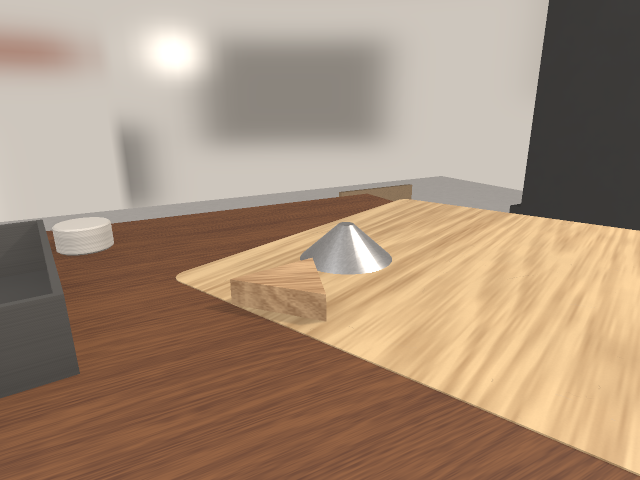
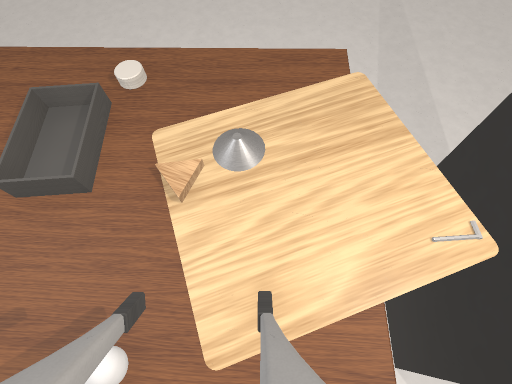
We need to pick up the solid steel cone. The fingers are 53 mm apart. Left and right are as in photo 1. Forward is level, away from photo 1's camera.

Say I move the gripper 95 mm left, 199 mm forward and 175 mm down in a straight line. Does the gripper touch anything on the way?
Yes
